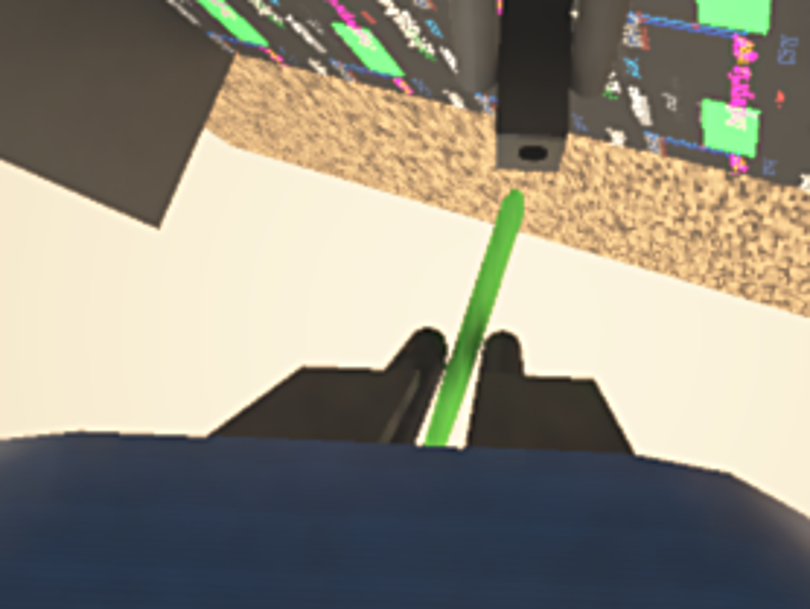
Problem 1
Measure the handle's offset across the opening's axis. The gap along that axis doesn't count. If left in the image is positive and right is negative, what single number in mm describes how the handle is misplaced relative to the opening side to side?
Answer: +3.2 mm

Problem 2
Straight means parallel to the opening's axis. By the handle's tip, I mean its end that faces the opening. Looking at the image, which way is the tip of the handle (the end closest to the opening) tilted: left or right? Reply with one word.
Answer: right

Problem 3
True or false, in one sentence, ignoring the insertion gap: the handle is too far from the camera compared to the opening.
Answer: True, it is too far from the camera.

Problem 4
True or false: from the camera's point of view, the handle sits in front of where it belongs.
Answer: False

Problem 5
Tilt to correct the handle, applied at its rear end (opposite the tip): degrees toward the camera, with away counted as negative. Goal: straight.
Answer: -4°

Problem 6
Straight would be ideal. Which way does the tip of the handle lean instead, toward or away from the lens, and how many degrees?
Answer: Away from the lens, 4°

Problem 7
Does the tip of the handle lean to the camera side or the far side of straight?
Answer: It leans to the far side, by 4°.
